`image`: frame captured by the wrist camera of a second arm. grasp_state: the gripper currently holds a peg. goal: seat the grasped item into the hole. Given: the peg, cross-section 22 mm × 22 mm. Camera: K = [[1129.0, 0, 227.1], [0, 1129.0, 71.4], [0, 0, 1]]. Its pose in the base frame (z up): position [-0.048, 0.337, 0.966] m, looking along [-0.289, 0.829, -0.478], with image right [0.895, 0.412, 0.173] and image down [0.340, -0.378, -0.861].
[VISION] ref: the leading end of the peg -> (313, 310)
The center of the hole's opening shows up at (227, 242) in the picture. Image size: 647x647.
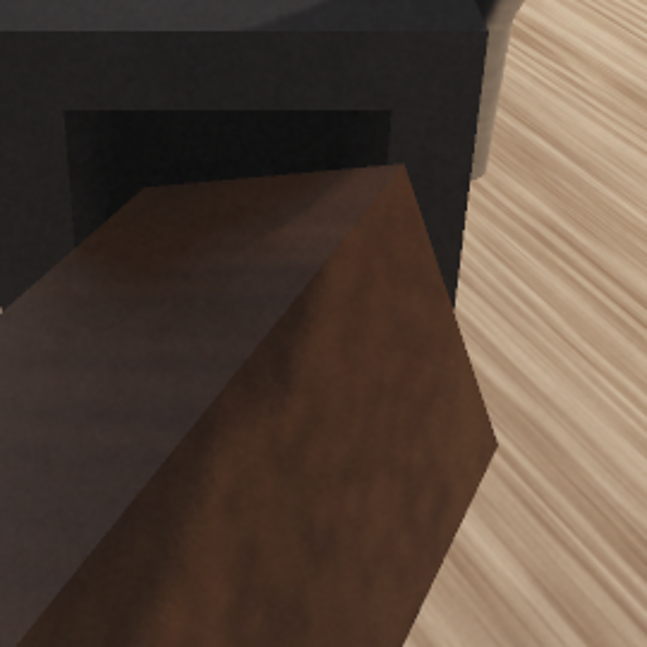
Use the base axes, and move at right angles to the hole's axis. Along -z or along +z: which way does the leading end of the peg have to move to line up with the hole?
-z
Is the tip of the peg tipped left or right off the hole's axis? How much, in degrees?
30° right
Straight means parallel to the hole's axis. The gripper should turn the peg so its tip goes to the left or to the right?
So the tip goes to the left.
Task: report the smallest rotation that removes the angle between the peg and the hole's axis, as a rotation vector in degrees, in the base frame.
[-4, -2, 29]
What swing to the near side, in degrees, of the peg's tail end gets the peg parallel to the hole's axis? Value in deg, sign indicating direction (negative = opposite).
-3
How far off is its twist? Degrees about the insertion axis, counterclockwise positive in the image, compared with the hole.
+23
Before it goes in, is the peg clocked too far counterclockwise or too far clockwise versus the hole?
counterclockwise
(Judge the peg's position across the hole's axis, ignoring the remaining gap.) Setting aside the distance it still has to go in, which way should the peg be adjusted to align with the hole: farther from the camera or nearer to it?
Farther
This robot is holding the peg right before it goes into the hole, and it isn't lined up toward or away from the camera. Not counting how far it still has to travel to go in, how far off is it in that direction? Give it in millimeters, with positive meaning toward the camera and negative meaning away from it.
+2 mm
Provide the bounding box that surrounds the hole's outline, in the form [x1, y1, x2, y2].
[63, 109, 391, 358]
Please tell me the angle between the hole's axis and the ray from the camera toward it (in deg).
37
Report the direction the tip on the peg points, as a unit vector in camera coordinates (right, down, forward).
[0.50, -0.41, 0.77]
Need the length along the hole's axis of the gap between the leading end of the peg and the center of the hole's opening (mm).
11
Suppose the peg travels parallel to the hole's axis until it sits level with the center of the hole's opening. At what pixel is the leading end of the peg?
(304, 220)
